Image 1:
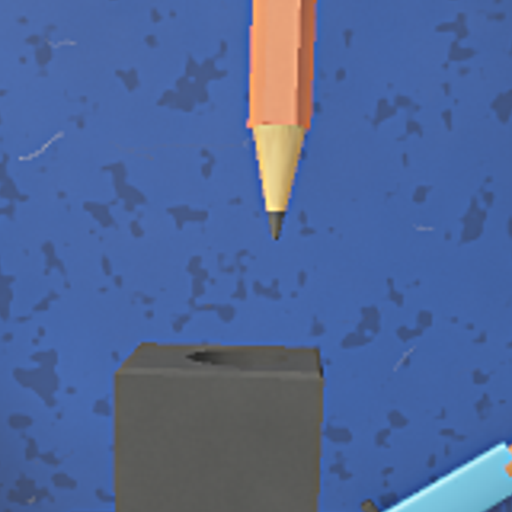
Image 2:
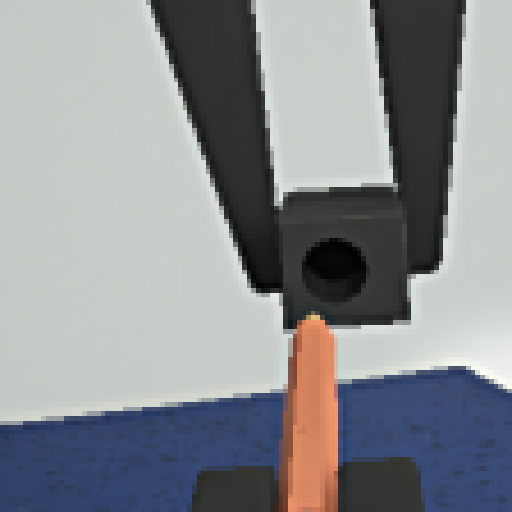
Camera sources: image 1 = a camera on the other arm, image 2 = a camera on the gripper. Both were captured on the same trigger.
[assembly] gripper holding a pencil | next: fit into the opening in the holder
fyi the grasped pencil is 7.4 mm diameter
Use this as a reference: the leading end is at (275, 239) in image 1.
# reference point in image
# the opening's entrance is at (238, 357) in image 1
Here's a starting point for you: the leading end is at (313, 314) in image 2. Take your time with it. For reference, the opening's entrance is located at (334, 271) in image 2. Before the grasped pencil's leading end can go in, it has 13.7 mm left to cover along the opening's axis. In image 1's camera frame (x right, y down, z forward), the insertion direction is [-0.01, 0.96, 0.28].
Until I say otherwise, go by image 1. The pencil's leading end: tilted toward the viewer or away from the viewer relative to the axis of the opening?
toward
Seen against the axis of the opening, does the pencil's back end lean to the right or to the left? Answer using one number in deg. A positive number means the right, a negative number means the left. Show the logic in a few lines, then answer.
Leading end at (275, 239)
20 mm back along its center line: (281, 65)
If it were straight, that would be at (281, 62)
The difference has a component of 1.3 px to the right
At about 8.59 px/mm, that's 1.3 / 8.59 = 0.2 mm
Its back end leans asin(0.2 / 20) = 1° that way, so its leading end points to the left
Final answer: 1
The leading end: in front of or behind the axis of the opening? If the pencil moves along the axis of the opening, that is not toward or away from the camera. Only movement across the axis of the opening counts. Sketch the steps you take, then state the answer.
Leading end at (275, 239), opening at (238, 357)
Gap along the axis ≈ 13.7 mm
Pushed straight in, it lands at (271, 352)
Its miss has a component of 6.1 px away from the viewer
Scale that way ≈ 1.26 px/mm
Offset = 6.1 / 1.26 = 4.8 mm
Final answer: behind
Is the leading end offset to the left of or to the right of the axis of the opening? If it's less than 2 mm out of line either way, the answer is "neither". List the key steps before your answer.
Leading end at (275, 239), opening at (238, 357)
Gap along the axis ≈ 13.7 mm
Pushed straight in, it lands at (271, 352)
Its miss has a component of 33.6 px to the right
Scale that way ≈ 8.21 px/mm
Offset = 33.6 / 8.21 = 4.1 mm
Final answer: right
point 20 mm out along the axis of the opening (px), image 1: (242, 184)
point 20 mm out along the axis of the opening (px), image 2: (334, 291)
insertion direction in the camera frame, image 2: [0.00, -0.09, 1.00]
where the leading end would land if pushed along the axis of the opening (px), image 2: (314, 298)
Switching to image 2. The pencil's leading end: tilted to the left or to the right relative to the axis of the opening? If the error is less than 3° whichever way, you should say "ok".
ok
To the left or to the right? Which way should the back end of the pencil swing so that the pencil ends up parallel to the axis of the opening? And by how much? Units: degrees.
0°
